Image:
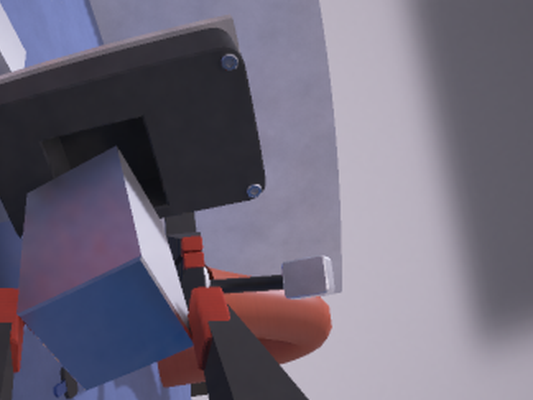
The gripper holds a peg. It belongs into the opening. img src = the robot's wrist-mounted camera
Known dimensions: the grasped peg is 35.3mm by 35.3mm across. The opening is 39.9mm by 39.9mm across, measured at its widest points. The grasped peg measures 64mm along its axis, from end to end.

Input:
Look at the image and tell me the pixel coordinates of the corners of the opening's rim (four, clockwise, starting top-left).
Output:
(41, 142), (142, 117), (167, 205), (74, 225)
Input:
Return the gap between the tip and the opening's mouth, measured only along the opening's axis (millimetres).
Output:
23.9 mm
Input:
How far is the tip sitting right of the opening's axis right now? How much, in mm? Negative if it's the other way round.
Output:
-2.0
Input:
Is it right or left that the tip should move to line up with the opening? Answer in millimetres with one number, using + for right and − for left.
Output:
2.0
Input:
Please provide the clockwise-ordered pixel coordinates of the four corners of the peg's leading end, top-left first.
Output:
(29, 193), (115, 147), (158, 220), (78, 260)
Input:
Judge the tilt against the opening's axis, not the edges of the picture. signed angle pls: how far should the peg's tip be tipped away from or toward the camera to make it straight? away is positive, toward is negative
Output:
-4°
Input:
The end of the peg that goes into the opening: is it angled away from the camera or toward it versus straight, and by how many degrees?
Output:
Away from the camera, 4°
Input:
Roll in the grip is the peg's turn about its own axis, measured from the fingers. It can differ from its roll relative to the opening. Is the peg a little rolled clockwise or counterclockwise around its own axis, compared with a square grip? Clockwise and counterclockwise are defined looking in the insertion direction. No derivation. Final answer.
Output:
Counterclockwise
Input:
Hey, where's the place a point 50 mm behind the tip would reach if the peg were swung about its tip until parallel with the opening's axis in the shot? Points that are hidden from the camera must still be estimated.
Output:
(81, 304)
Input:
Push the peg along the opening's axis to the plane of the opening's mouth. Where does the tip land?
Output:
(101, 174)
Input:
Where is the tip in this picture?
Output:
(96, 207)
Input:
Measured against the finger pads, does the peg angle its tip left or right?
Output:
Left
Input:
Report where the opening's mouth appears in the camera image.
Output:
(106, 174)
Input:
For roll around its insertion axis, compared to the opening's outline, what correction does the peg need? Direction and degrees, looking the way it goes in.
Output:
Clockwise 12°
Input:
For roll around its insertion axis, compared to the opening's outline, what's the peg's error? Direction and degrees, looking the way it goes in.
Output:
Counterclockwise 12°
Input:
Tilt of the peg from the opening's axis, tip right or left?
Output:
Left
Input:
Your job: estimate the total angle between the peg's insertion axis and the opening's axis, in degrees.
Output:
9°
